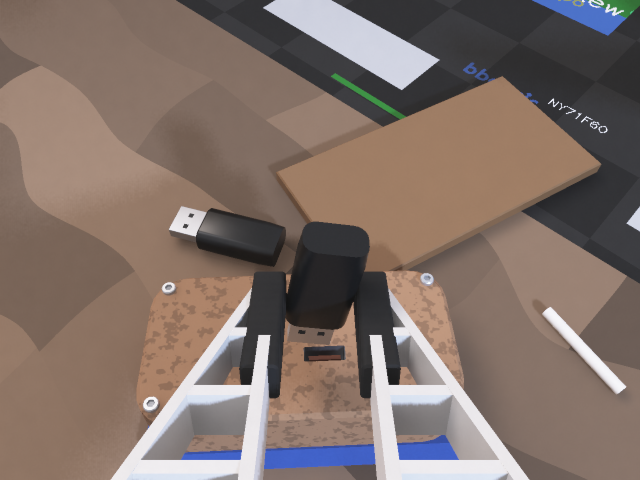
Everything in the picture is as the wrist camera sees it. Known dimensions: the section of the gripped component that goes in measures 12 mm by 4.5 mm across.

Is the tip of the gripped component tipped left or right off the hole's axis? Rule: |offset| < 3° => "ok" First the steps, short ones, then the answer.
Tip at (308, 336)
30 mm back along its center line: (326, 272)
If it were straight, that would be at (306, 271)
The difference has a component of 20.3 px right
At about 4.1 px/mm, that's 20.3 / 4.1 = 5.0 mm
Its tail end leans asin(5.0 / 30) = 10° that way, so its tip points left
Answer: left
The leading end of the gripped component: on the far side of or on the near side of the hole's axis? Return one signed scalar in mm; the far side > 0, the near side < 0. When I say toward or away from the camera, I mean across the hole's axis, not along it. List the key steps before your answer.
Tip at (308, 336), hole at (324, 353)
Gap along the axis ≈ 12.5 mm
Pushed straight in, it lands at (309, 358)
Its miss has a component of 5.3 px to the near side
Scale that way ≈ 2.96 px/mm
Offset = 5.3 / 2.96 = 1.8 mm
Answer: -1.8
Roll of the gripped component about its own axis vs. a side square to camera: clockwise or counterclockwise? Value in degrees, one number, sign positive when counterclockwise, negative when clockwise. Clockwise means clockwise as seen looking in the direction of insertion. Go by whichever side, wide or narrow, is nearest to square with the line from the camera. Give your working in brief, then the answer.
Across its tip, its midline runs from (287, 334) to (329, 338)
Square to the camera, that would run from (288, 330) to (328, 342)
So it's rolled about 13° counterclockwise
Answer: 13
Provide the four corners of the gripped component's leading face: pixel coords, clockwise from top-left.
(287, 328), (329, 331), (329, 345), (287, 341)
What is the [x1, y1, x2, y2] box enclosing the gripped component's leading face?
[287, 328, 329, 345]
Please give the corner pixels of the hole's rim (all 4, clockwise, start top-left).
(303, 347), (344, 345), (345, 360), (304, 361)
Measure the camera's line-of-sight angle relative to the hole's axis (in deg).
30°
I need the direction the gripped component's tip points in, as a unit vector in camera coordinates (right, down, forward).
[-0.16, 0.65, 0.74]
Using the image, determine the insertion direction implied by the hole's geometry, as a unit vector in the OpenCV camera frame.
[0.00, 0.65, 0.76]
